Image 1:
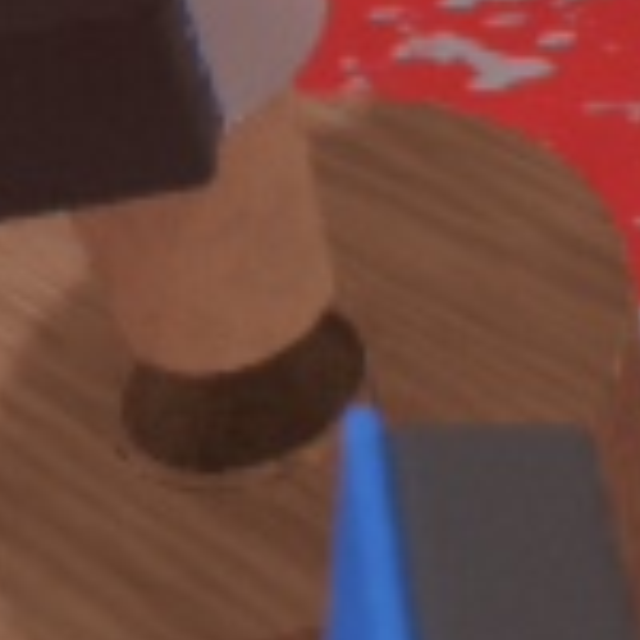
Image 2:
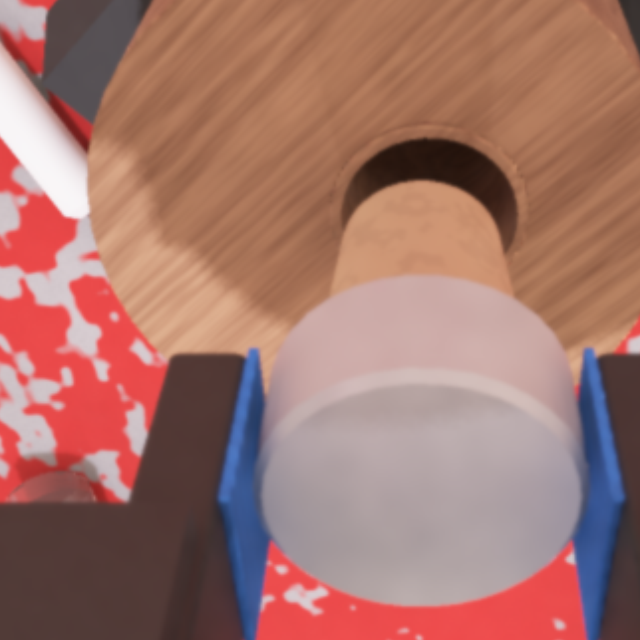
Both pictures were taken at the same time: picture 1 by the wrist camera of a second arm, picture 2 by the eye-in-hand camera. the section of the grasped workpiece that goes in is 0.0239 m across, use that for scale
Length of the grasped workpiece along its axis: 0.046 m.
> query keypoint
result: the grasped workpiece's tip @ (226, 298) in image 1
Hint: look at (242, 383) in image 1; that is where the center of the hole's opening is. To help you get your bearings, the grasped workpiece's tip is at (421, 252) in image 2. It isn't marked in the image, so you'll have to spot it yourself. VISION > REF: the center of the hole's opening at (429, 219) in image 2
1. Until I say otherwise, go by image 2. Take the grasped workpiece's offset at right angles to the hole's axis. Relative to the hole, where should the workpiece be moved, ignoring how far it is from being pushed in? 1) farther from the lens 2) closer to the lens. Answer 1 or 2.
1
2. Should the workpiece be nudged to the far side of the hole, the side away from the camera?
Yes
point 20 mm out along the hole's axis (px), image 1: (189, 227)
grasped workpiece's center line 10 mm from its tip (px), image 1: (200, 219)
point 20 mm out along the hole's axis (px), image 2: (430, 302)
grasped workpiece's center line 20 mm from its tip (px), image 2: (421, 344)
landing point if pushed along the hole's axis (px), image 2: (421, 213)
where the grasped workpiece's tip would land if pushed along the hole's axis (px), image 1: (251, 373)
